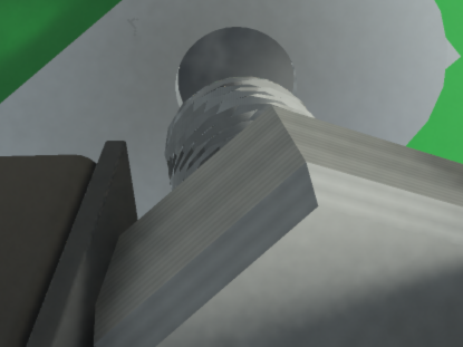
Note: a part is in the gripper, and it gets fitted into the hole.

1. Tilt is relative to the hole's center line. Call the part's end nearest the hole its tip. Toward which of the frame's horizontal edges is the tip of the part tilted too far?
Toward the top edge

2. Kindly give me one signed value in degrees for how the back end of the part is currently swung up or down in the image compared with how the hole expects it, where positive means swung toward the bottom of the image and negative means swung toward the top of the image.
+4°

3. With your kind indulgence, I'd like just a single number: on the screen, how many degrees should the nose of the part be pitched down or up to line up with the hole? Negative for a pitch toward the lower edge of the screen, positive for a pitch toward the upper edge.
-4°

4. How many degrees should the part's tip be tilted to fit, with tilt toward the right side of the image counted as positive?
7°
